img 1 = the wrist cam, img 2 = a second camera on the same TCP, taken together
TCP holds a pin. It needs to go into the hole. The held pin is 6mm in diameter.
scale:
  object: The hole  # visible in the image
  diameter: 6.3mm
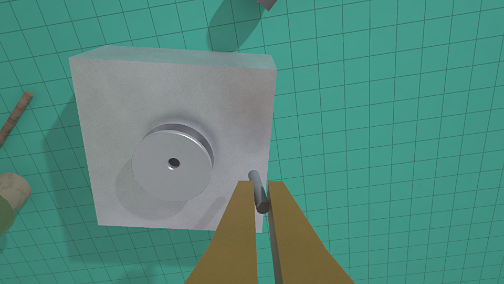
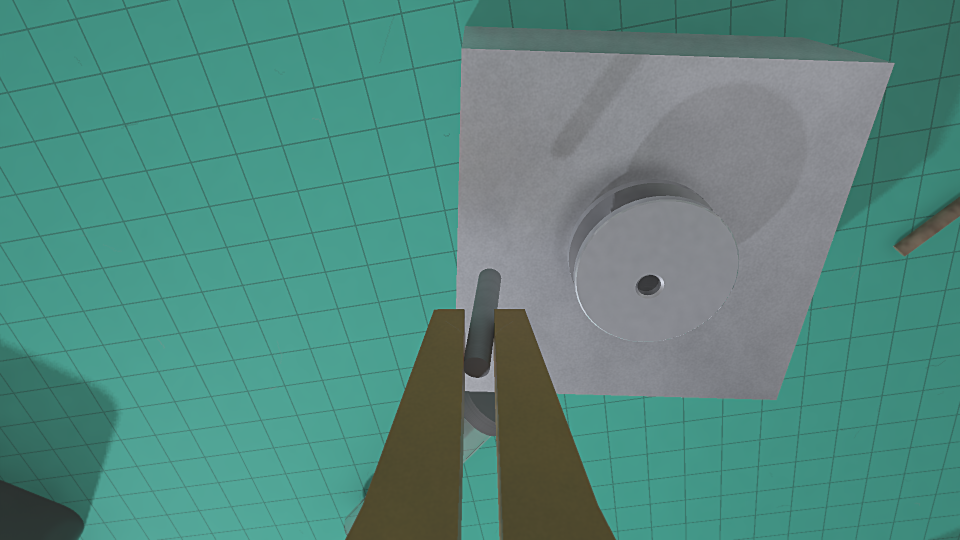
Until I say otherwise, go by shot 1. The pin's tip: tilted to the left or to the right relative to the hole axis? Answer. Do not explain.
left

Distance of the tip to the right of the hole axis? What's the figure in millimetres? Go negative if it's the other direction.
43.2

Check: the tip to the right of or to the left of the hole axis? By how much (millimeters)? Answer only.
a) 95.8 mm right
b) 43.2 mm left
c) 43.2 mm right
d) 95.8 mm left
c

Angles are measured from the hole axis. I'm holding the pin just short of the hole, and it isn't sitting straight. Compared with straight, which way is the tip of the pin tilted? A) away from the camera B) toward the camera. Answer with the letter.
A

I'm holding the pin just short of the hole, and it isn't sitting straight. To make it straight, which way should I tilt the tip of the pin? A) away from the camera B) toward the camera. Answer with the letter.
B
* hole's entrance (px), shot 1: (173, 163)
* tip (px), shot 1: (253, 175)
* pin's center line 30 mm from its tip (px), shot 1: (261, 203)
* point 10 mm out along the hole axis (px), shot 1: (169, 173)
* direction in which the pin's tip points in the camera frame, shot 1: [-0.10, -0.33, 0.94]
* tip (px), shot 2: (489, 277)
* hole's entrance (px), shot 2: (649, 286)
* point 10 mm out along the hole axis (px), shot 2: (659, 305)
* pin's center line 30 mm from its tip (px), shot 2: (478, 354)
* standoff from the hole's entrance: 2.8 mm
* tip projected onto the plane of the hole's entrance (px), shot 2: (489, 272)
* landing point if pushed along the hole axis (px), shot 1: (253, 172)

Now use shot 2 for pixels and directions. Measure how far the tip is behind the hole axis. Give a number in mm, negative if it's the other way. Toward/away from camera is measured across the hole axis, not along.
-17.2

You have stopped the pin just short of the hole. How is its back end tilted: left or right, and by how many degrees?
Left, 7.6°

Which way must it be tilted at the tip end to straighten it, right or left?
left
